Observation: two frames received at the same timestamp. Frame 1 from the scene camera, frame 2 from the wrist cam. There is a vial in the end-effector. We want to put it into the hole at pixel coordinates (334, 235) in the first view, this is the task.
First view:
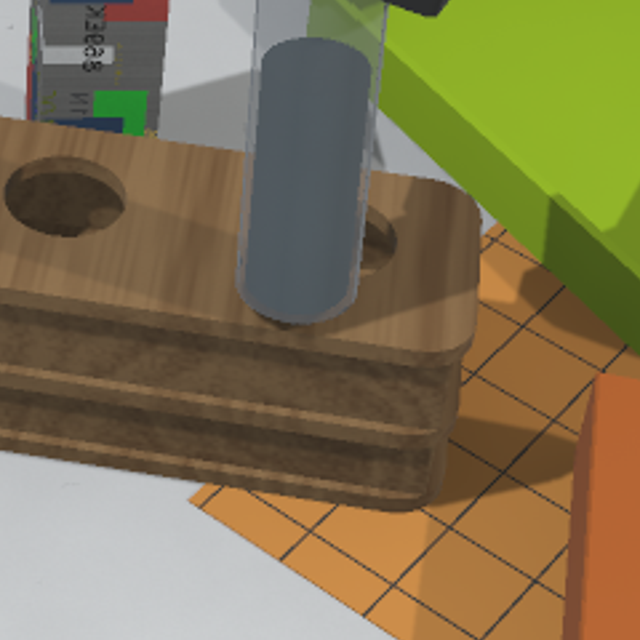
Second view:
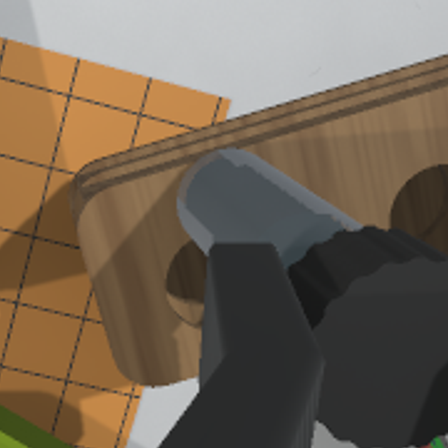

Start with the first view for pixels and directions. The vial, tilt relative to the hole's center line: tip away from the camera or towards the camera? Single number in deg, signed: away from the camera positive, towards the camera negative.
-4

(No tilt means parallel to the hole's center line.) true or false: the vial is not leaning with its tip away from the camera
true

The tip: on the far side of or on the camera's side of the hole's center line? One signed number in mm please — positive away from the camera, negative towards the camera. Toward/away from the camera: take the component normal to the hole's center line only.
-18.2

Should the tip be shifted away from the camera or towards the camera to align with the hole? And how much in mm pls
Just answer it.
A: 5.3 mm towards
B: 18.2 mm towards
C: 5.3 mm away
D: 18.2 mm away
D

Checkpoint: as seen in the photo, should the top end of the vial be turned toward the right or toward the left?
right
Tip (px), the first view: (296, 289)
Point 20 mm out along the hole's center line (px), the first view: (347, 152)
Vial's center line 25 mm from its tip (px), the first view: (306, 175)
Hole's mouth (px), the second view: (217, 282)
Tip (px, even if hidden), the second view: (225, 198)
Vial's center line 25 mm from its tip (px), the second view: (261, 230)
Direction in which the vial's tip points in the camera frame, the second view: [-0.11, -0.36, 0.93]
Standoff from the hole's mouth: 1.9 mm
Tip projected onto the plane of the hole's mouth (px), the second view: (224, 196)
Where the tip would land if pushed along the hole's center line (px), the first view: (294, 296)

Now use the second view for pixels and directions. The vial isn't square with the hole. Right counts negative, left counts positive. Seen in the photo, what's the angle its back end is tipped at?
-4°

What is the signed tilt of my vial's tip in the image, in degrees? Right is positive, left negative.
-4°
